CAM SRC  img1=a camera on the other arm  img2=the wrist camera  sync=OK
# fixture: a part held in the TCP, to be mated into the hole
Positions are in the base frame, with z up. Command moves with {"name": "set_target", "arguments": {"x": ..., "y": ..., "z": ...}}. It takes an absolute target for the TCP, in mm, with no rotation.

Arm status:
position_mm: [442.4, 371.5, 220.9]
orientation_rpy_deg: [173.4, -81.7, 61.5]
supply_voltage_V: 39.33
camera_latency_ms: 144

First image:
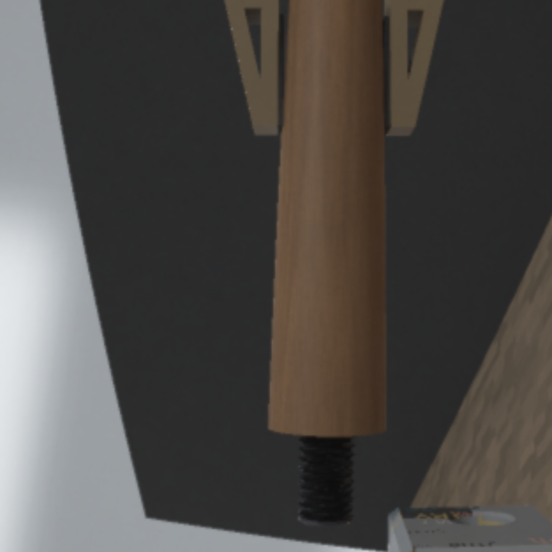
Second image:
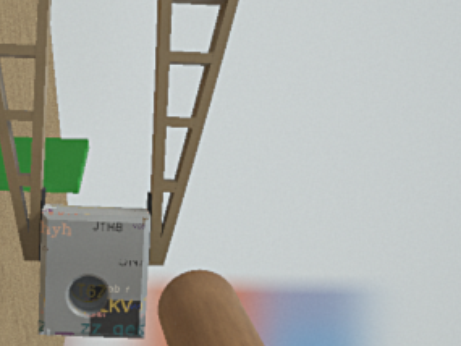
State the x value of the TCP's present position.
442.4 mm
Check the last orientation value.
[173.4, -81.7, 61.5]
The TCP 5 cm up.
{"name": "set_target", "arguments": {"x": 442.4, "y": 371.5, "z": 270.9}}
